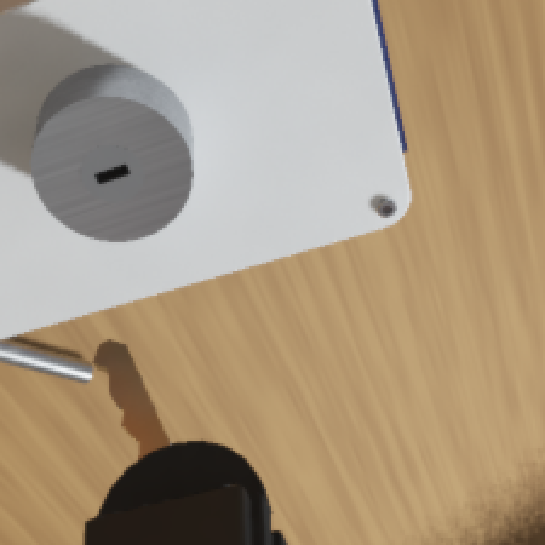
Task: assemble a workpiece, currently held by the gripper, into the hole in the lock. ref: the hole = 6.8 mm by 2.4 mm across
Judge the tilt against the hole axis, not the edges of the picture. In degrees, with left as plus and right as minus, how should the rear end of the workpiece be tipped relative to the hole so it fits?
+20°
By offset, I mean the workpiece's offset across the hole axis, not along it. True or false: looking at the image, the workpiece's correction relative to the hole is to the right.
False
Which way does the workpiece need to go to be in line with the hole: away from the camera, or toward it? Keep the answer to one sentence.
It needs to go toward the camera.
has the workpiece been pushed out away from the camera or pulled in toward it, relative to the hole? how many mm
pushed out away from the camera, 3 mm
